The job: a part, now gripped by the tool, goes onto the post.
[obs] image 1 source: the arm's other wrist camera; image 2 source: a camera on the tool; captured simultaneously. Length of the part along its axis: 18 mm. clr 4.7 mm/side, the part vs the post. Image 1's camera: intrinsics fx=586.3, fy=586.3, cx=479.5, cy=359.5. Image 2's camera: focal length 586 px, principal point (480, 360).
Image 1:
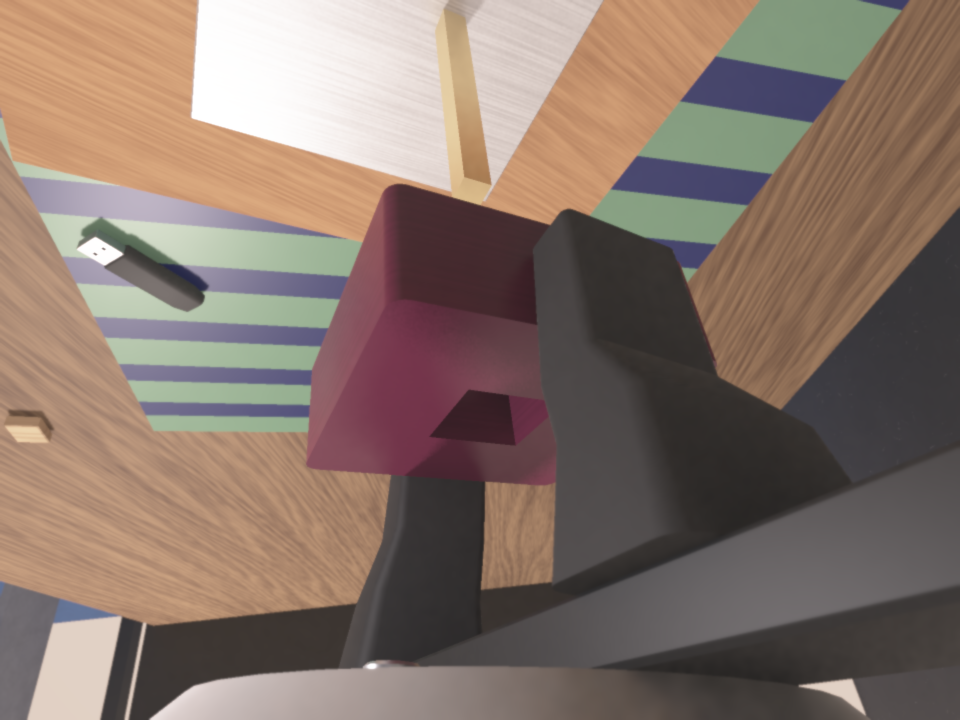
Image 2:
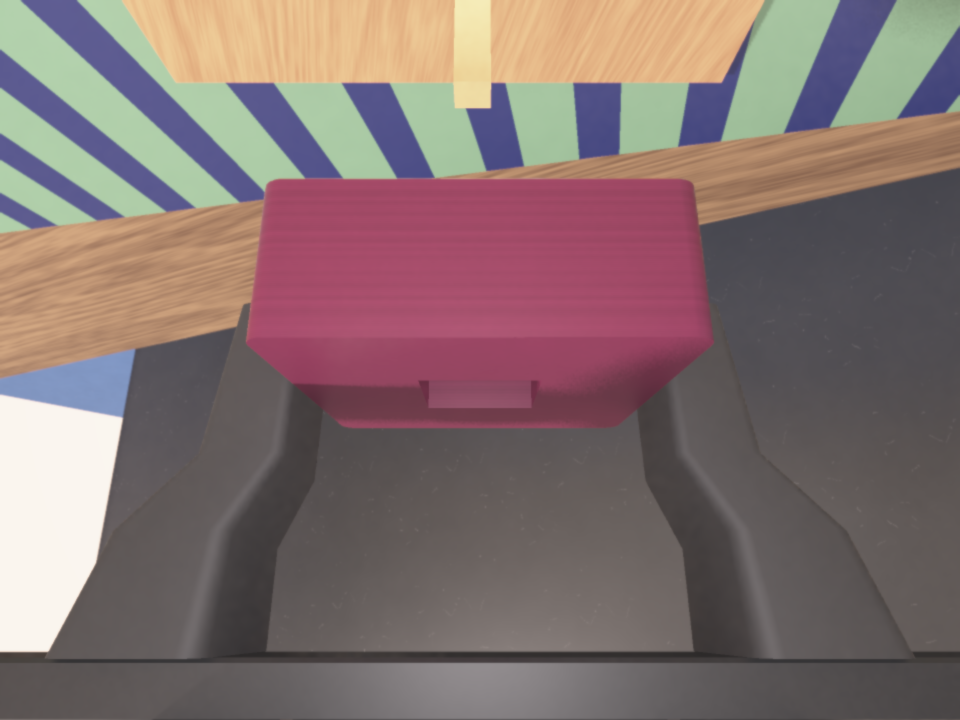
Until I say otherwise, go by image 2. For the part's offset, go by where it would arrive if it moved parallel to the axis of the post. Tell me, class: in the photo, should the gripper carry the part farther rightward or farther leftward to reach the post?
It should carry it farther leftward.
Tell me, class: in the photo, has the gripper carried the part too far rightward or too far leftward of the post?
It has carried it too far rightward.
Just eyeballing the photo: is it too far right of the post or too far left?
It's too far right.
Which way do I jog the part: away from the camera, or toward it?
away
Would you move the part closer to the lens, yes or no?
No
